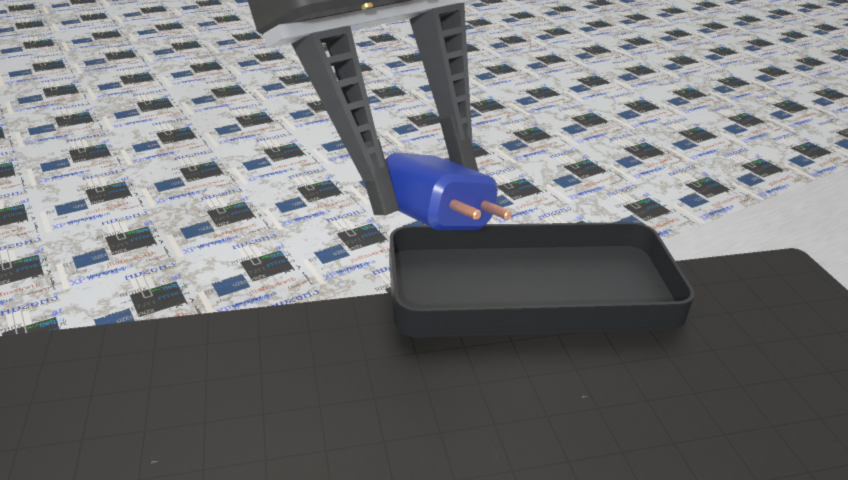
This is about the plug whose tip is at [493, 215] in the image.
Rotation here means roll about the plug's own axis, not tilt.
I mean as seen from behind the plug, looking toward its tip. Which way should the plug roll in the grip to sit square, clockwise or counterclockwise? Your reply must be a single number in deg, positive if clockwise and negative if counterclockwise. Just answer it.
20

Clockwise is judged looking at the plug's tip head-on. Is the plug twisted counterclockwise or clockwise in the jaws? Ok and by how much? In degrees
clockwise, 20 degrees
